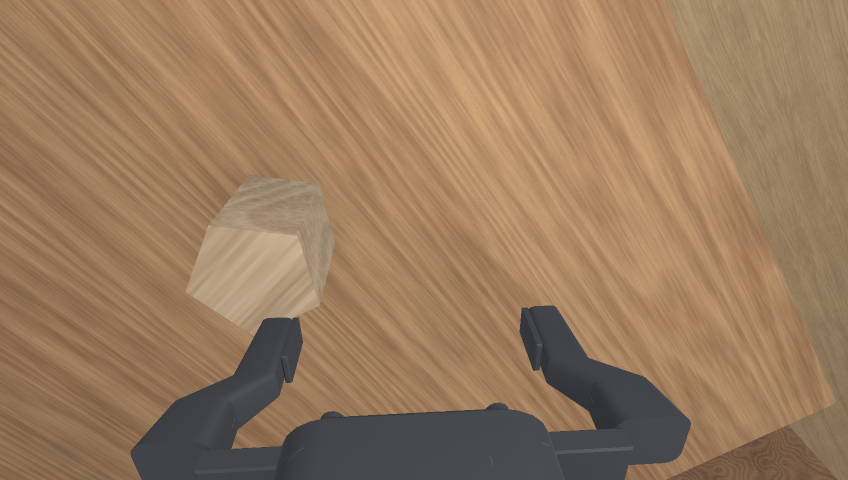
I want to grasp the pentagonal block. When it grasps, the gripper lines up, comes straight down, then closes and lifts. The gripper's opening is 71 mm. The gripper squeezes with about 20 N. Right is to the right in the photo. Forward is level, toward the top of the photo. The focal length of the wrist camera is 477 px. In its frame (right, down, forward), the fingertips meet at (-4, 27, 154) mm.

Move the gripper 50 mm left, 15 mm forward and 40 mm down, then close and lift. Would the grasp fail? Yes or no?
No

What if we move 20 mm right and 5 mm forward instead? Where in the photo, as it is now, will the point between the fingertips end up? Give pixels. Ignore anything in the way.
(474, 309)
